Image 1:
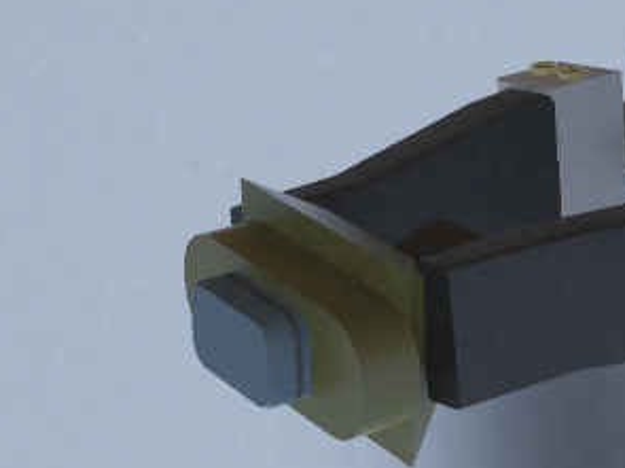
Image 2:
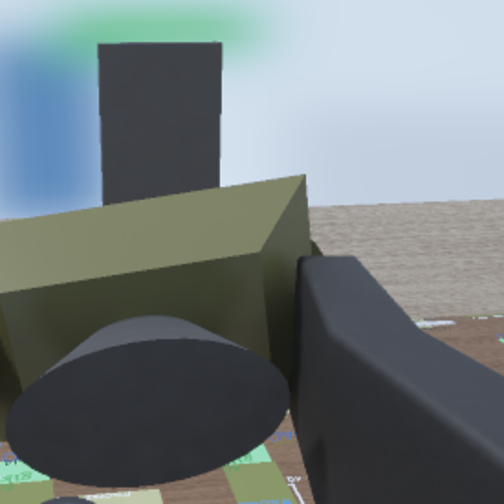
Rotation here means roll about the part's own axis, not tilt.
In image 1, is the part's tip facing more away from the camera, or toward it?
toward

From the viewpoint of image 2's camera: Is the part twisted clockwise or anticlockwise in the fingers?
anticlockwise

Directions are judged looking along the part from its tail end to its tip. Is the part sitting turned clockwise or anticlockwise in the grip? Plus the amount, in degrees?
8 degrees anticlockwise

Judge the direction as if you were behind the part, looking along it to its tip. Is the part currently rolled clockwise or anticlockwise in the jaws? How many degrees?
8 degrees anticlockwise

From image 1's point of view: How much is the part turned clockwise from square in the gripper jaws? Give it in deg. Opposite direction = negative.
8
